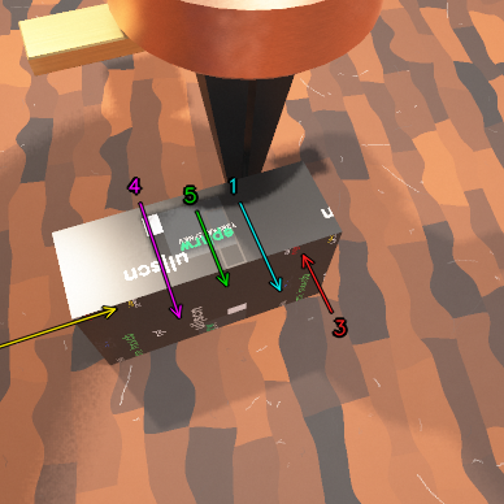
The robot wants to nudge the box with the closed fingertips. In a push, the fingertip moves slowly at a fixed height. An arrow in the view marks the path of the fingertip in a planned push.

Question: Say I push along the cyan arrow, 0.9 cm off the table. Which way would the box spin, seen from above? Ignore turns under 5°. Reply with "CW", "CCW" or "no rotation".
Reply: CW
